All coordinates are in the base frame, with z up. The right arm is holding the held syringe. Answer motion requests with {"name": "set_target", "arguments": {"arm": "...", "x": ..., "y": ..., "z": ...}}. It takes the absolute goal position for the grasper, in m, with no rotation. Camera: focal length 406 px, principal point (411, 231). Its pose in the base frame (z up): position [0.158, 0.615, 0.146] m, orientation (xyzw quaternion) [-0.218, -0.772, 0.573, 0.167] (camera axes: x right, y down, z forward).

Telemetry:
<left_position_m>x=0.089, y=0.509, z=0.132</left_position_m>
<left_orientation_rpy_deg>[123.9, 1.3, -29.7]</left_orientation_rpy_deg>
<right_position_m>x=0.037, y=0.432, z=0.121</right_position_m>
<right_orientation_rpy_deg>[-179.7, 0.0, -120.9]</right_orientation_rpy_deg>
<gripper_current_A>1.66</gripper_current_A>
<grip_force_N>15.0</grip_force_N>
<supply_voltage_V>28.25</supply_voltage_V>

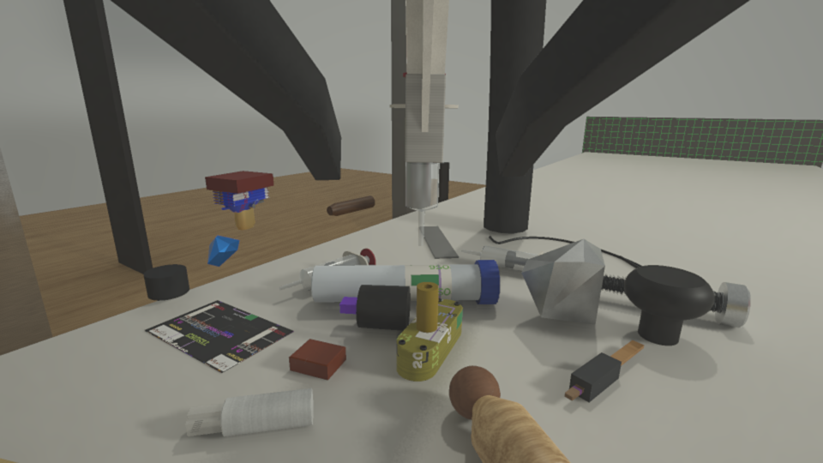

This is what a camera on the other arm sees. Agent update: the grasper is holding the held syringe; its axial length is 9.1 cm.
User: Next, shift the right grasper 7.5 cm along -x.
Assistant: {"name": "set_target", "arguments": {"arm": "right", "x": -0.038, "y": 0.432, "z": 0.121}}
